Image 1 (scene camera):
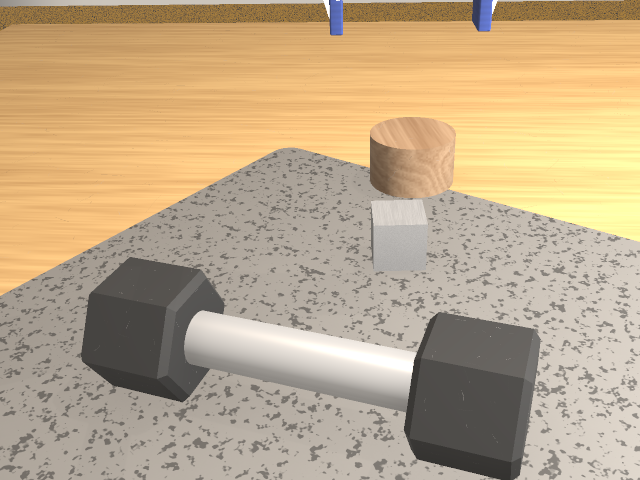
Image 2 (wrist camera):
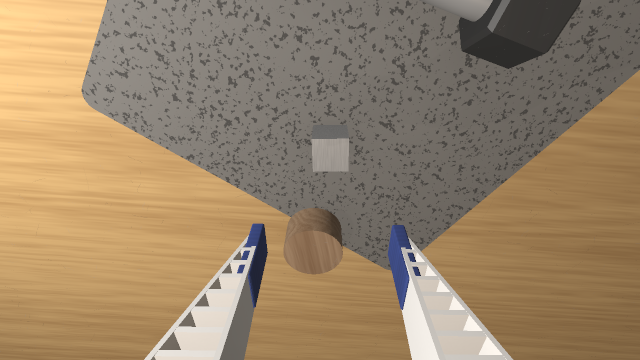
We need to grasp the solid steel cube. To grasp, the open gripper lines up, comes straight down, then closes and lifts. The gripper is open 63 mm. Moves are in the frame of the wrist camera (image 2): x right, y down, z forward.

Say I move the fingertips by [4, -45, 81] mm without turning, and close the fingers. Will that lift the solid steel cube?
No

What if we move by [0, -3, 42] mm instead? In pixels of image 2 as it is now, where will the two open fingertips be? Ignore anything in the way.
[277, 222] and [374, 223]

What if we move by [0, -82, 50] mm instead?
[279, 103] and [372, 103]
